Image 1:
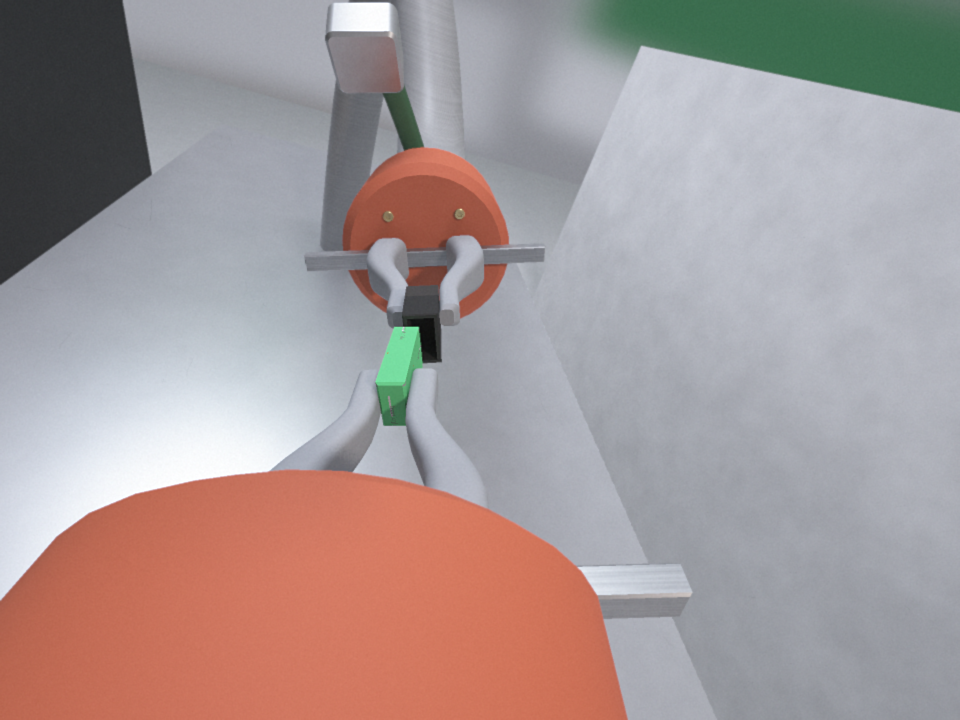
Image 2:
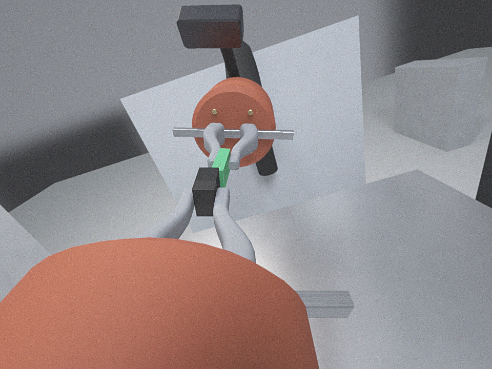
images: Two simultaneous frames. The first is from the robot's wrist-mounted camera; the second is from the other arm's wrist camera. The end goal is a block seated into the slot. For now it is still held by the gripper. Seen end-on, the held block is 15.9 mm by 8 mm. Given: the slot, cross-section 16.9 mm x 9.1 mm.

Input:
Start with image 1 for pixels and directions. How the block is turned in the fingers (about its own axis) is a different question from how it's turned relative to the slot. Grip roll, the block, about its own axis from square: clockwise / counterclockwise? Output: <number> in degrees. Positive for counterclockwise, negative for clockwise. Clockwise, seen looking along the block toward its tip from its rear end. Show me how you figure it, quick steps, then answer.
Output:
Across its tip, its midline runs from (399, 346) to (418, 346)
Square in the fingers, that would run from (399, 346) to (418, 346)
So it's rolled about 0°
Answer: 0
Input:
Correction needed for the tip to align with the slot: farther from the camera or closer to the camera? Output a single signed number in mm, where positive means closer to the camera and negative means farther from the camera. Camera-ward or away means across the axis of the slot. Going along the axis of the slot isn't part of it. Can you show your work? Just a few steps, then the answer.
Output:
Image 1: tip at (409, 346), slot at (422, 340)
Image 2: tip at (218, 179), slot at (210, 180)
Let g be the gap along the axis, d the offset away from image 1's camera, and s the offset to the right in image 1
s ≈ -4.3 mm
In image 1 it looks 2.4 mm out along the axis: 0.51 g + 0.86 d + 0.02 s = 2.4
In image 2 it looks 1.2 mm out along the axis: 0.57 g - 0.74 d - 0.36 s = 1.2
Solving: g = 1.8 mm, d = 1.8 mm
Answer: 1.8
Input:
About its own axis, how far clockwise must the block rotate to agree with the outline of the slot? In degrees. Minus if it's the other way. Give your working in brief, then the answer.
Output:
Across its tip, its midline runs from (399, 346) to (418, 346)
Matched to the slot, that would run from (399, 346) to (418, 346)
So it's rolled about 0°
Answer: 0
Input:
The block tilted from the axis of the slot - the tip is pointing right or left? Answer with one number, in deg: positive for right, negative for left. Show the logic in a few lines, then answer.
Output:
Tip at (409, 346)
30 mm back along its center line: (394, 402)
If it were straight, that would be at (403, 401)
The difference has a component of 8.7 px left
At about 3.59 px/mm, that's 8.7 / 3.59 = 2.4 mm
Its rear end leans asin(2.4 / 30) = 5° that way, so its tip points right
Answer: 5
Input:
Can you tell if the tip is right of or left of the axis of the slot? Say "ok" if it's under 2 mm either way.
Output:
Left
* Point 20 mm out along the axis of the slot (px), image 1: (420, 373)
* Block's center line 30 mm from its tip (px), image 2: (225, 158)
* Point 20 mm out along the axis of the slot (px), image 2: (214, 164)
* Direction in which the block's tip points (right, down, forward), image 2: [-0.08, 0.57, -0.82]
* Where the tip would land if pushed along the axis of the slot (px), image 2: (217, 181)
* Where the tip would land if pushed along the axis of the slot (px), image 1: (409, 343)
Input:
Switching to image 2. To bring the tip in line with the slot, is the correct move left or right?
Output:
Left
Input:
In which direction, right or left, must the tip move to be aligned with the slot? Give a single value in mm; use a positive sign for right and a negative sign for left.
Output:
-4.7
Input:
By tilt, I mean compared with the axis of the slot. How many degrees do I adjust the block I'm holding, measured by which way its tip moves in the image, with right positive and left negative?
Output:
4°
